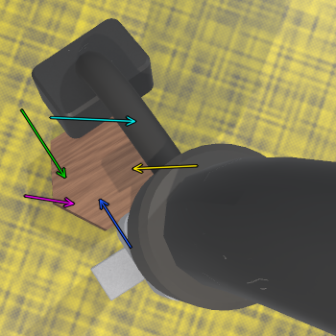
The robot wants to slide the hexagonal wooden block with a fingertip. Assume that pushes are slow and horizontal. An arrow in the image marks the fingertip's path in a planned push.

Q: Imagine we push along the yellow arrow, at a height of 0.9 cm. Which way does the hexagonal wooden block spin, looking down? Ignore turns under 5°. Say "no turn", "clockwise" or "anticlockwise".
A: no turn
